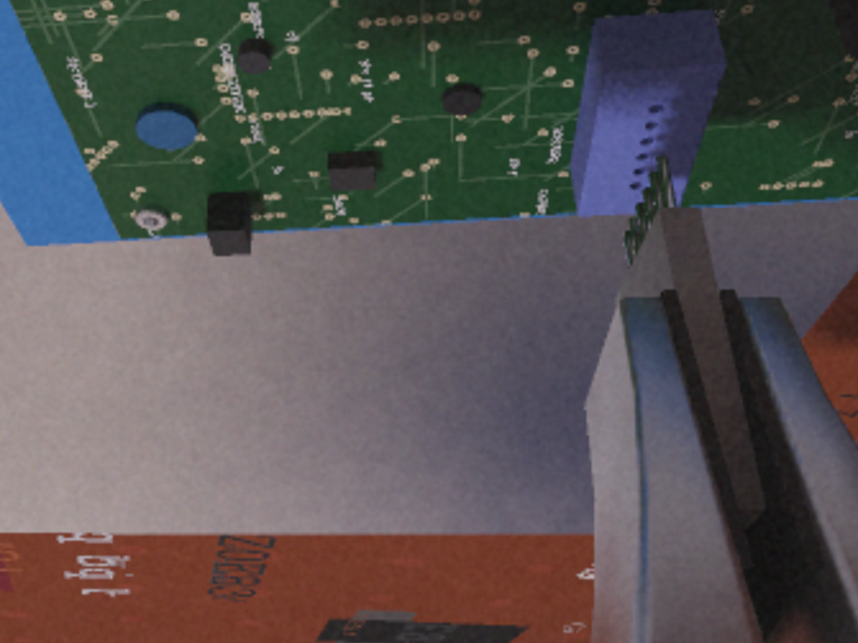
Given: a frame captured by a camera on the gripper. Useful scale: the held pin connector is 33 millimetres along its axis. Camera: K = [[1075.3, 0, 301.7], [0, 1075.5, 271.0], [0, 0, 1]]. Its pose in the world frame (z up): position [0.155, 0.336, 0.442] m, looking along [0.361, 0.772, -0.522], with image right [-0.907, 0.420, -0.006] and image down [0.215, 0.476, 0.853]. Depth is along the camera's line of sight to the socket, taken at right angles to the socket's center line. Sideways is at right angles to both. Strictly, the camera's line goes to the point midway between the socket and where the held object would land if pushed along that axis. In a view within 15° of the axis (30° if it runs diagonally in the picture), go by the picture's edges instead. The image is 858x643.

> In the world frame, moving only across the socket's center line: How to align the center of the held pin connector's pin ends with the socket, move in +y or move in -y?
+y
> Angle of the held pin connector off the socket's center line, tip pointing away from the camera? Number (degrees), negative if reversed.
-1
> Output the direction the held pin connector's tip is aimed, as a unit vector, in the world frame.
[-0.01, -0.02, -1.00]
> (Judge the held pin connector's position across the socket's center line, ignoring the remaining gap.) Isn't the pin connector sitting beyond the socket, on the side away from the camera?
No
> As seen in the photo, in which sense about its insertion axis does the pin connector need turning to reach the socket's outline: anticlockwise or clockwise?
anticlockwise
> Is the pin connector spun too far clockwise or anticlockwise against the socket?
clockwise
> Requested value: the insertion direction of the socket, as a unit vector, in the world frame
[0.00, 0.00, -1.00]
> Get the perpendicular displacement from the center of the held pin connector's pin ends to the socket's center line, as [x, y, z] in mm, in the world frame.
[-0.8, 3.6, 0.0]
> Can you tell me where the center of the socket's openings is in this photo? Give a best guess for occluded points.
(645, 150)
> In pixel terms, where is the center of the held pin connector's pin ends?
(643, 197)
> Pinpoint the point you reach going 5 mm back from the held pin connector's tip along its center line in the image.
(651, 242)
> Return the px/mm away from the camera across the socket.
5.8
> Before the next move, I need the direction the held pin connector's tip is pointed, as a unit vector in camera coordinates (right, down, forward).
[0.00, -0.86, 0.50]
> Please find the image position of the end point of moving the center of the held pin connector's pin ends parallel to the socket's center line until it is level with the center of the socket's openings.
(630, 131)
